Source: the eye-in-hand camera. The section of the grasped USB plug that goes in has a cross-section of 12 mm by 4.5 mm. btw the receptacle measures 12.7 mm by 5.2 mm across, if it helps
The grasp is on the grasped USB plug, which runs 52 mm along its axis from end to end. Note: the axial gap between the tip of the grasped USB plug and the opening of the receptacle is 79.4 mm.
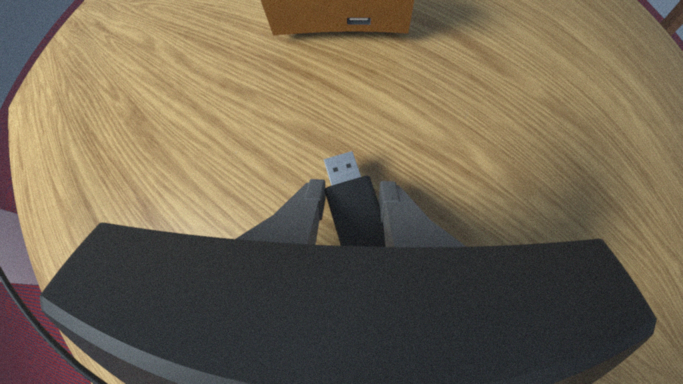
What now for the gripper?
Swing the grasped USB plug's tail end 19° left, pivoting on its tip. Move the grasped USB plug 7.4 mm right and 2.8 mm toward the camera. Then push it straight in.
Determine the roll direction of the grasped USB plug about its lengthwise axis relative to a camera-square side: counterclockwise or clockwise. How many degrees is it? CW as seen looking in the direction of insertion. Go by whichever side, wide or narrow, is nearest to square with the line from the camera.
Clockwise, 4°
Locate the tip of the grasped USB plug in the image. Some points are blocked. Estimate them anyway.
[338, 156]
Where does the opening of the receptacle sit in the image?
[358, 21]
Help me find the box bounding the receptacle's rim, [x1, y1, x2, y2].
[346, 17, 370, 24]
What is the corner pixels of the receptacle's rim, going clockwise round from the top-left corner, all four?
[346, 17], [370, 17], [370, 24], [347, 24]
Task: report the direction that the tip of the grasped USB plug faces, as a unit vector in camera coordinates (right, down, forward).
[-0.29, -0.93, 0.24]
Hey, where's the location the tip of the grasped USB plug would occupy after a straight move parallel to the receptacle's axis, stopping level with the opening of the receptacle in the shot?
[344, 24]
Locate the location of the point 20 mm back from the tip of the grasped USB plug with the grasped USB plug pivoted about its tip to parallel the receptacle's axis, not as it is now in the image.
[335, 205]
